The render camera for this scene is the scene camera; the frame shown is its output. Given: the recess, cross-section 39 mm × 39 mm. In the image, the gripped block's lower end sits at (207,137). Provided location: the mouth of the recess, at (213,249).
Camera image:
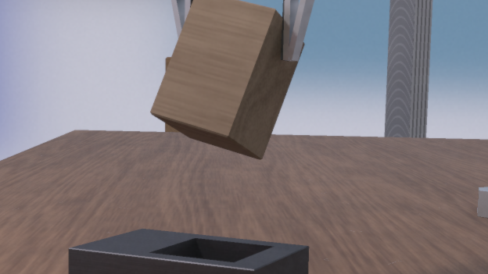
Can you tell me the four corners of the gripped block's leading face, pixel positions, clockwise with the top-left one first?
(151,114), (226,137), (259,159), (189,138)

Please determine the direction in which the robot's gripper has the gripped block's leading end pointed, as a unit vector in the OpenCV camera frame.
[-0.34, 0.94, -0.10]

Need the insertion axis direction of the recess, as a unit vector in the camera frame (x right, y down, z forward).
[-0.03, 0.99, 0.13]

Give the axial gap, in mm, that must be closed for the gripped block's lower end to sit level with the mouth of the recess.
46.9 mm

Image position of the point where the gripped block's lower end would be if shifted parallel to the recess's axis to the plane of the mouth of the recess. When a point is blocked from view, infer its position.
(205,247)

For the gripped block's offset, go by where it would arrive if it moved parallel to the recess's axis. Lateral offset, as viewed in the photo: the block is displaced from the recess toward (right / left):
Left

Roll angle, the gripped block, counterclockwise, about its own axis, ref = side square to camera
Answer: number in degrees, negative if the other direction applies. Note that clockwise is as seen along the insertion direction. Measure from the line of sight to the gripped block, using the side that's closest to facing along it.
-29

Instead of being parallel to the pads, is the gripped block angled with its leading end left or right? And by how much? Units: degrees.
12 degrees left

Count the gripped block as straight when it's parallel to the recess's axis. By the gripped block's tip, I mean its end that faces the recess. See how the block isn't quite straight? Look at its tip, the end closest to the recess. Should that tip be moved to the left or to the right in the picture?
Right

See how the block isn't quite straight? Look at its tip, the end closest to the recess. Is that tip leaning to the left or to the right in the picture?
Left

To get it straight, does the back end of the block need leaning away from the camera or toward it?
Toward the camera

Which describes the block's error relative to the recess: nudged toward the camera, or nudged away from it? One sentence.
It's nudged away from the camera.

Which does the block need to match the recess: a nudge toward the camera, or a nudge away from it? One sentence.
It needs a nudge toward the camera.
